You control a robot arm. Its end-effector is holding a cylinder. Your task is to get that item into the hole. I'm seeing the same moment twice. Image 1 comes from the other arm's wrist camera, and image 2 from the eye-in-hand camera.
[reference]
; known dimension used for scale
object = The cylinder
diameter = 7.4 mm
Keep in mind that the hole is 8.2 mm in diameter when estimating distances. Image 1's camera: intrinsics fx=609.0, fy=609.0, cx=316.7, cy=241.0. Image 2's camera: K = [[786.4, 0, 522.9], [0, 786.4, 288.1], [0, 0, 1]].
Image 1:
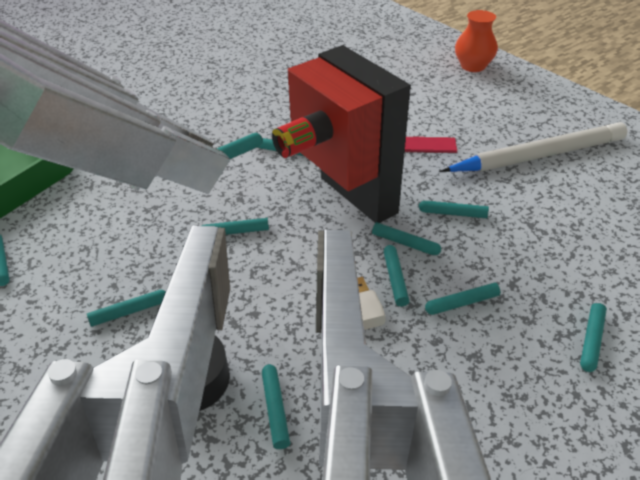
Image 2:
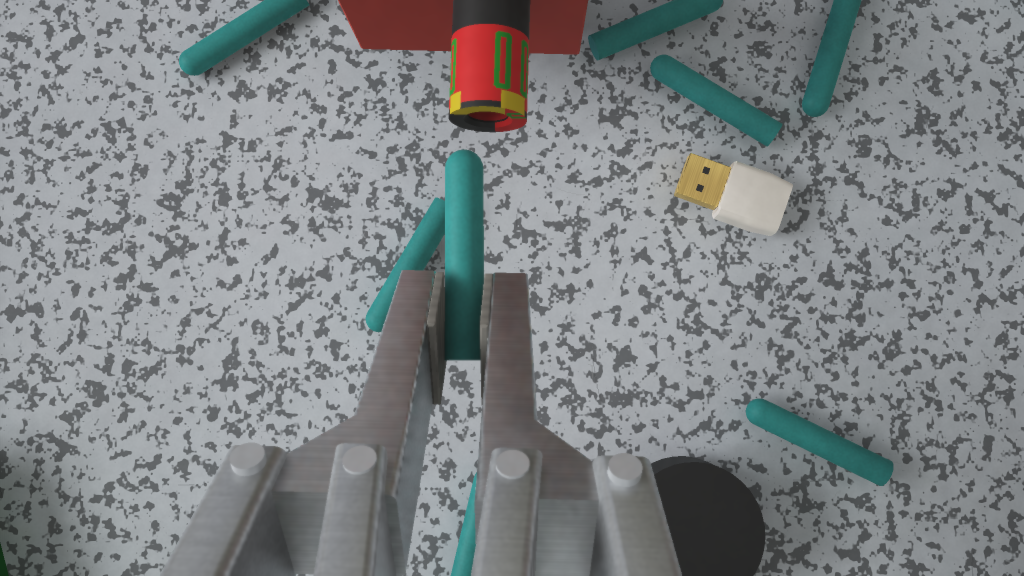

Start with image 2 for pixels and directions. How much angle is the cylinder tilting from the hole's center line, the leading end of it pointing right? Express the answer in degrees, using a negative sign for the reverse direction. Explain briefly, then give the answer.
Leading end at (464, 150)
30 mm back along its center line: (464, 305)
If it were straight, that would be at (458, 305)
The difference has a component of 6.1 px right
At about 5.35 px/mm, that's 6.1 / 5.35 = 1.1 mm
Its tail end leans asin(1.1 / 30) = 2° that way, so its leading end points left
So: -2
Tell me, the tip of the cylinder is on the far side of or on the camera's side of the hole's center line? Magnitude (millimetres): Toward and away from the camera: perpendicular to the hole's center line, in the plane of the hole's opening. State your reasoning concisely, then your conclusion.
Image 2: leading end at (464, 150), hole at (487, 119)
Image 1: leading end at (261, 137), hole at (280, 143)
Let g be the gap along the axis, d the offset away from image 2's camera, and s the offset to the right in image 2
s ≈ -4.4 mm
In image 2 it looks 6.0 mm out along the axis: 0.95 g + 0.32 d = 6.0
In image 1 it looks -6.2 mm across the axis (down is positive): 0.74 d + 0.68 s = -6.2
Solving: g = 7.8 mm, d = -4.3 mm
So: Camera's side, 4.3 mm
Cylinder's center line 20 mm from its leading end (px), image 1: (226, 152)
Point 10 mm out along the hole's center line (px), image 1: (263, 150)
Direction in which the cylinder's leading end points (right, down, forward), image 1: [0.79, -0.43, 0.44]
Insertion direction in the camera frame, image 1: [0.81, -0.42, 0.41]
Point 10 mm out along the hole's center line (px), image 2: (486, 168)
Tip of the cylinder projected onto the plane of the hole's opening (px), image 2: (465, 111)
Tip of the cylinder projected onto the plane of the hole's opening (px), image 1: (274, 132)
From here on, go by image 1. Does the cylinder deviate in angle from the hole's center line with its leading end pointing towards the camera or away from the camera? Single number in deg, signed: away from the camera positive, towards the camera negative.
2
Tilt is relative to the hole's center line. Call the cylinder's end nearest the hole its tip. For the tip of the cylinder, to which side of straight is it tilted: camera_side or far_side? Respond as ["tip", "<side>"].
["tip", "far_side"]
